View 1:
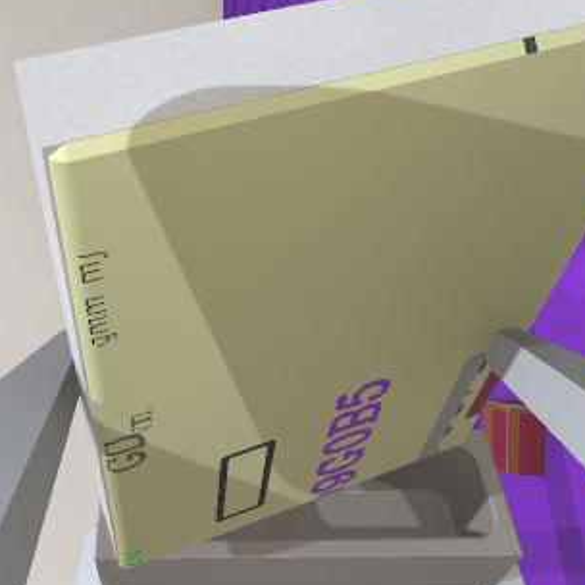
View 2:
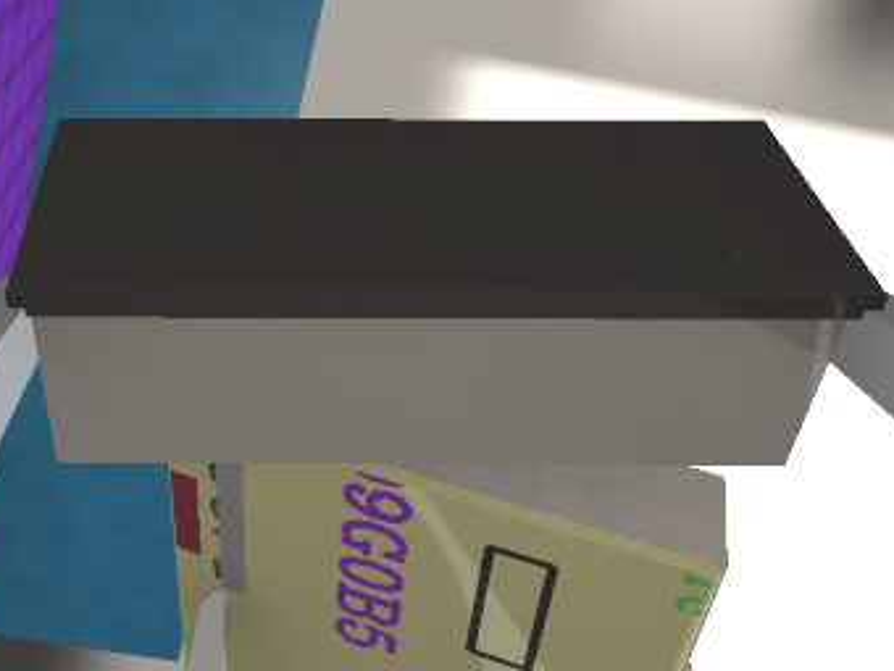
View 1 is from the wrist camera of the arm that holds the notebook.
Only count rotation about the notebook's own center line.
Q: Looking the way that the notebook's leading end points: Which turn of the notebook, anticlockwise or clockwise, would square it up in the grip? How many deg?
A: Clockwise, 19.0°
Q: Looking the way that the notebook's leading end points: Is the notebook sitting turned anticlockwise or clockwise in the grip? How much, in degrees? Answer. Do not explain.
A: Anticlockwise, 19.0°
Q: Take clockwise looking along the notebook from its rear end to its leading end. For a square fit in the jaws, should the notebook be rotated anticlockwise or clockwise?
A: Clockwise
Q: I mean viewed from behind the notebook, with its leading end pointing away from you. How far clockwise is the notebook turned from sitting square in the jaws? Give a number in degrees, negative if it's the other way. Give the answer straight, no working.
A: -19.0
